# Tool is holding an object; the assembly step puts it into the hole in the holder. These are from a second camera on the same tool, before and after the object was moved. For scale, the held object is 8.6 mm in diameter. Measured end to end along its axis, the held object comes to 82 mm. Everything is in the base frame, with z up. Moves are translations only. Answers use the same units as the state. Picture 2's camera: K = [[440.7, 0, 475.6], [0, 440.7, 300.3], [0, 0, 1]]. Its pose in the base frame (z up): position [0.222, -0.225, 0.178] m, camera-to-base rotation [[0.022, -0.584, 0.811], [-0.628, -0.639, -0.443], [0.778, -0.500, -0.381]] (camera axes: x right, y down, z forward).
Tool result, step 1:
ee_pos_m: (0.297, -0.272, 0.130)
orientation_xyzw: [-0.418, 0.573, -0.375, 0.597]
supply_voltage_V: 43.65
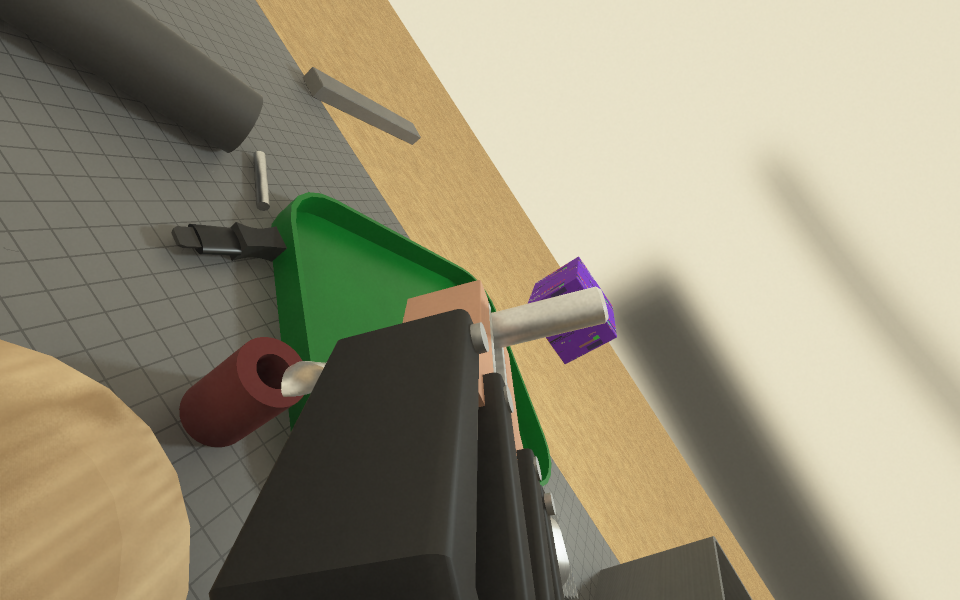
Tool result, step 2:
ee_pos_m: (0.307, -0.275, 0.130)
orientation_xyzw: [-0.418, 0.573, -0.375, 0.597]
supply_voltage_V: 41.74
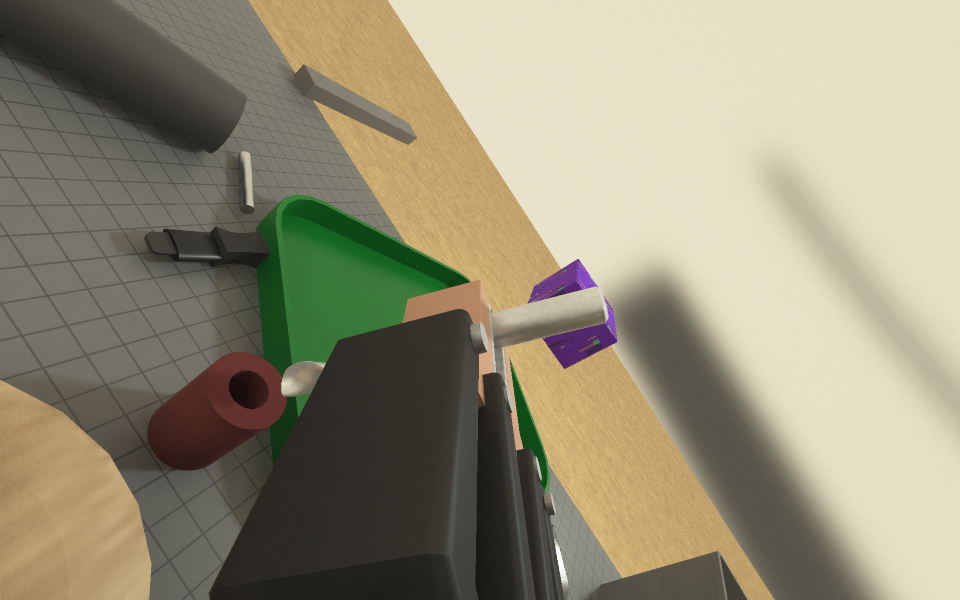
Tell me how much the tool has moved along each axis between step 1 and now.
(0.010, -0.003, 0.000)
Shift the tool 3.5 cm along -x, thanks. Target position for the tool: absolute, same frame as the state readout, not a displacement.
(0.272, -0.275, 0.130)
